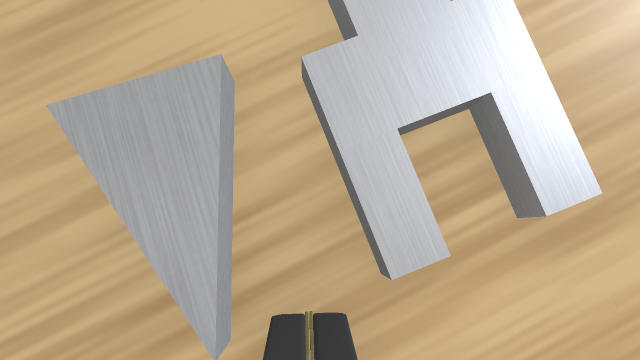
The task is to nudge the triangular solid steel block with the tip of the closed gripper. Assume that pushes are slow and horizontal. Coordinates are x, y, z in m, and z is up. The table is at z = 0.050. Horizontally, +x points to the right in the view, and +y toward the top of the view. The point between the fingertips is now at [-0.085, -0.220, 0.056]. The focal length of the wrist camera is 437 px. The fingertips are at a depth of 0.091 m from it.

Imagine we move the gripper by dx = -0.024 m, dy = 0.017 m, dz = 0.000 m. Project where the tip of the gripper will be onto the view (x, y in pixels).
[196, 238]

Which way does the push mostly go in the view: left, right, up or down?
left

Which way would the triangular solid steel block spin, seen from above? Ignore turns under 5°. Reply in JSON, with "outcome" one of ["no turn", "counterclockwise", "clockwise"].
{"outcome": "clockwise"}
